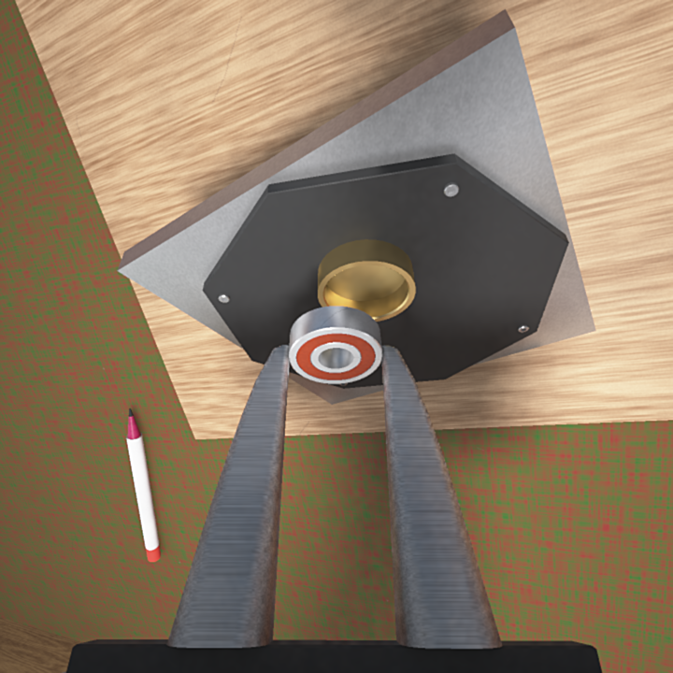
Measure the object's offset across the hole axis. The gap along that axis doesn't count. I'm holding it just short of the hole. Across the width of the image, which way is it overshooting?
To the left.
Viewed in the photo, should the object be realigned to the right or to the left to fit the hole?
Right
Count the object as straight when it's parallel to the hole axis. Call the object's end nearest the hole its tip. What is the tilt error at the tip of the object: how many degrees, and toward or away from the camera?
6° away from the camera
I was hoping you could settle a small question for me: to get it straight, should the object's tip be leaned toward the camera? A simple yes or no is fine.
Yes
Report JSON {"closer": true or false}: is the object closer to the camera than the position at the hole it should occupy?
{"closer": true}
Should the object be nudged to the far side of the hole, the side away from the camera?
Yes
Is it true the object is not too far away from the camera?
Yes
